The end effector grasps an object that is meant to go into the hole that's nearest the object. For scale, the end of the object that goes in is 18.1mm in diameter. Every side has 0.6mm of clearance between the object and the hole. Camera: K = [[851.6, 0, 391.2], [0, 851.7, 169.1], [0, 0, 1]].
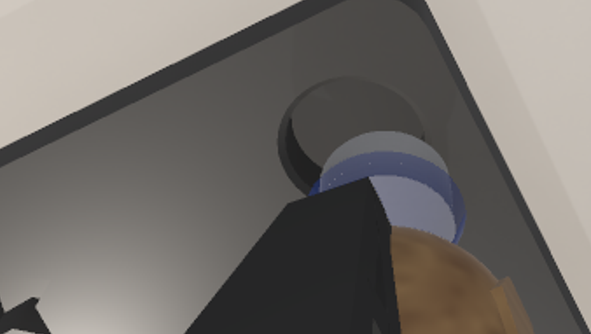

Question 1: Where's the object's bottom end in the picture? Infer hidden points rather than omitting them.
[385, 182]
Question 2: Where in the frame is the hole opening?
[354, 147]
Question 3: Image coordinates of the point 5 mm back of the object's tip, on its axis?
[385, 204]
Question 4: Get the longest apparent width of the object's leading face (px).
123 px
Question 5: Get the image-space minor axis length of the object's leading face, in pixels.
99 px
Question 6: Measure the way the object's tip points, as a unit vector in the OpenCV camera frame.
[-0.01, -0.57, 0.82]
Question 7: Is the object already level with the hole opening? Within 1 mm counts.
yes
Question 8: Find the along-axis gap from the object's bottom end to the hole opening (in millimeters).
0.9 mm
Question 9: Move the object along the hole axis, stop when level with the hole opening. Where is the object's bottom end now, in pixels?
[385, 179]
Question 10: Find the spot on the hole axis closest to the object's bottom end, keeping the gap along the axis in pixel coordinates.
[354, 150]
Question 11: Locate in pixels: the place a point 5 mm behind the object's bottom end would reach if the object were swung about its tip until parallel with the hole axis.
[384, 202]
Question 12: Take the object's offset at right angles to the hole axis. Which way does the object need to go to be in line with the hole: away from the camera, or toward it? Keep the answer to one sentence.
It needs to go toward the camera.
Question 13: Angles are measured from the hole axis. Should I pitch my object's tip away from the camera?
Yes.
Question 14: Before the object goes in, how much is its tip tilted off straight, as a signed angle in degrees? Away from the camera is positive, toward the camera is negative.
-4°
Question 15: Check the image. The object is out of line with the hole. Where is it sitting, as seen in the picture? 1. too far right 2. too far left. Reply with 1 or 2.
1
